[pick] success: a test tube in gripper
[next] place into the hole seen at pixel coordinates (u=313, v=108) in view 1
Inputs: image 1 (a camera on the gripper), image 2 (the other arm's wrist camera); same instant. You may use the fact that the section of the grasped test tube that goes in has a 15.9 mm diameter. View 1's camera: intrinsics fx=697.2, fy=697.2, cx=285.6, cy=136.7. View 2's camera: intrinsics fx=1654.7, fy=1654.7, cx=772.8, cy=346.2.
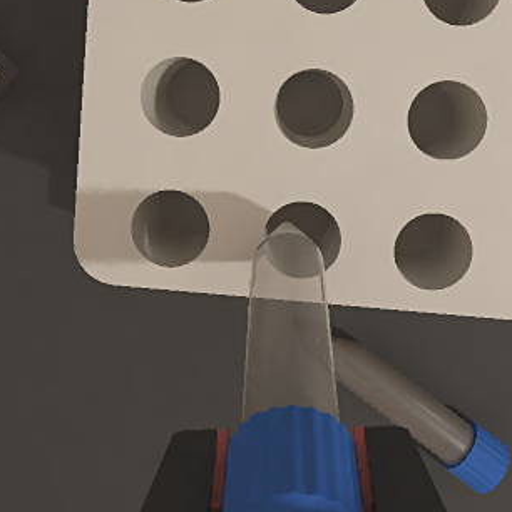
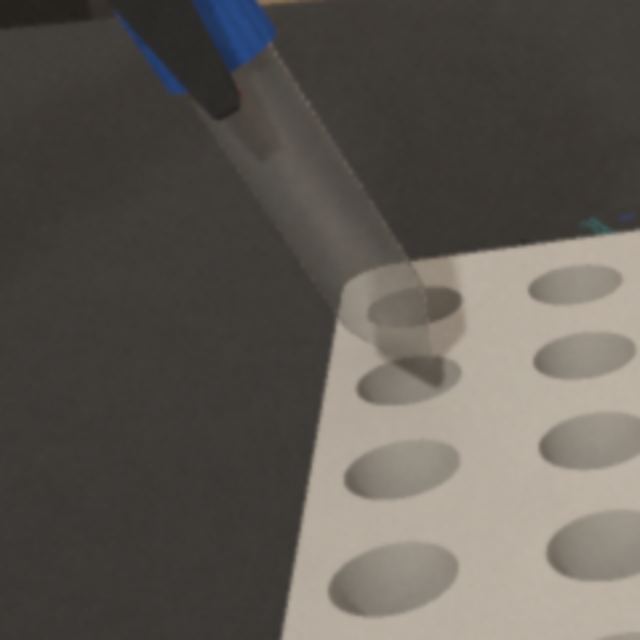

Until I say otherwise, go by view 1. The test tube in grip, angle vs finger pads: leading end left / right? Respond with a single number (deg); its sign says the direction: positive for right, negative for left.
0
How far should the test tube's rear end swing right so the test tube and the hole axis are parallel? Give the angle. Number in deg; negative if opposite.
-1
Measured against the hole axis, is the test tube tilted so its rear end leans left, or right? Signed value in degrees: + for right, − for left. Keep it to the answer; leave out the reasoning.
1
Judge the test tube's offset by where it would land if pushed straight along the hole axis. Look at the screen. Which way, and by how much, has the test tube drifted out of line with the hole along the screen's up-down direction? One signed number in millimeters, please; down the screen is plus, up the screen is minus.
+28.9 mm
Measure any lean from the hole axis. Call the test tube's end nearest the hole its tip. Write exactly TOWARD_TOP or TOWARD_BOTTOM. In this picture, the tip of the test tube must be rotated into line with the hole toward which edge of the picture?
TOWARD_BOTTOM
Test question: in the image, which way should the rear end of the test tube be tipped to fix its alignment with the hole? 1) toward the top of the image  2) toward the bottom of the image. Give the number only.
1
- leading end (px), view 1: x=286, y=229
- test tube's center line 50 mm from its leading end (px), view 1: x=289, y=381
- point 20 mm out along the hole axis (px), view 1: x=316, y=112
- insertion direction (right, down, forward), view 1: [0.01, -0.08, 1.00]
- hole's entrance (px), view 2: x=584, y=355
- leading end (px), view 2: x=423, y=364
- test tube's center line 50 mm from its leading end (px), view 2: x=273, y=137
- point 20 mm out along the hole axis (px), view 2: x=569, y=255
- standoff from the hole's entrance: 0.8 mm
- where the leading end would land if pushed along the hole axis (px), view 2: x=424, y=368
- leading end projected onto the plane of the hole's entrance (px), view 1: x=286, y=228
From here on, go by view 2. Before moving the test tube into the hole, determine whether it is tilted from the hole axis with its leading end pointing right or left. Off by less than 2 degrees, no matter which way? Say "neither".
right
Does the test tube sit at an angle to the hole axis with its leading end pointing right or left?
right
